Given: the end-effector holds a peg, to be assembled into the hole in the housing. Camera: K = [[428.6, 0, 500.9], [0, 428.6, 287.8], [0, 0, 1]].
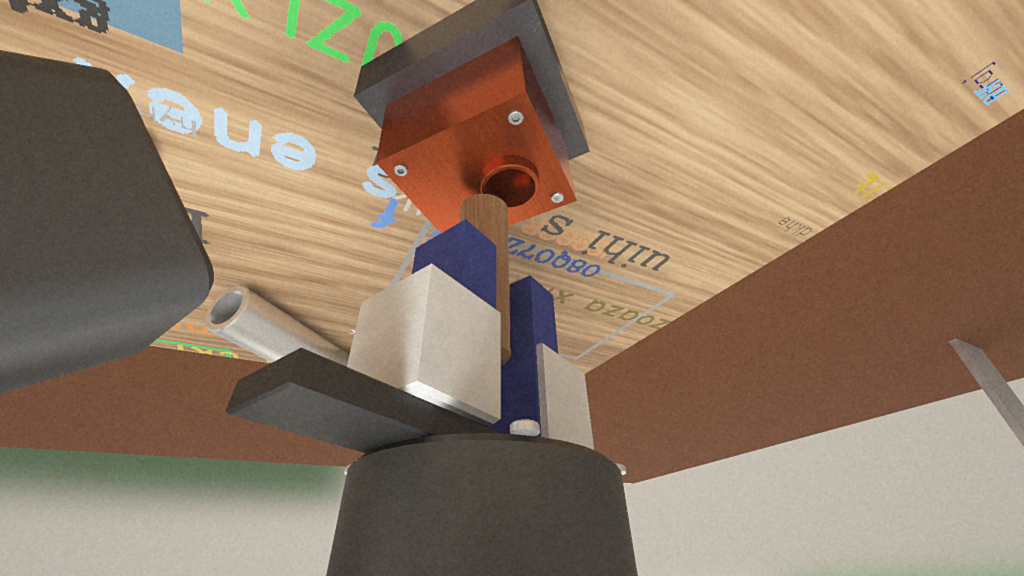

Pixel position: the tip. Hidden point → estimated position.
(484, 207)
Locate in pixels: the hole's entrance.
(510, 189)
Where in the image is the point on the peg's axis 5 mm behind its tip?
(483, 218)
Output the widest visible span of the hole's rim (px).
51
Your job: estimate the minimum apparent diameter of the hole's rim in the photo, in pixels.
38
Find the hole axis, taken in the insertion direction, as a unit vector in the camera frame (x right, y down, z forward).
[-0.05, -0.83, 0.56]
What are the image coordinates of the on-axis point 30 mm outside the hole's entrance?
(516, 263)
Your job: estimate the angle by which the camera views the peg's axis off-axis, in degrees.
46
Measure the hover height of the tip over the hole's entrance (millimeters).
1.7
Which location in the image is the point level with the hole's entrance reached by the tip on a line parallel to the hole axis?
(484, 203)
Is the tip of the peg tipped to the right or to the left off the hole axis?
Right
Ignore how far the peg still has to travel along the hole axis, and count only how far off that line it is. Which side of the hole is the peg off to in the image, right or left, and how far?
Left, 8.9 mm
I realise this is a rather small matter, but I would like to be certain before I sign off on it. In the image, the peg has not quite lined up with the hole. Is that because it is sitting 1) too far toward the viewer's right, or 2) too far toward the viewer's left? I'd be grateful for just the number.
2
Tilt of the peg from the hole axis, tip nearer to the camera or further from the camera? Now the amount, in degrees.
1° nearer
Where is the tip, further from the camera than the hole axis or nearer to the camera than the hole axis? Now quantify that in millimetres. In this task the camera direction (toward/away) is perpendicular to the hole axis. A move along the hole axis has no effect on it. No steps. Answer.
5.8 mm further
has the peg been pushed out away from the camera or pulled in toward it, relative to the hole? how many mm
pushed out away from the camera, 5.8 mm
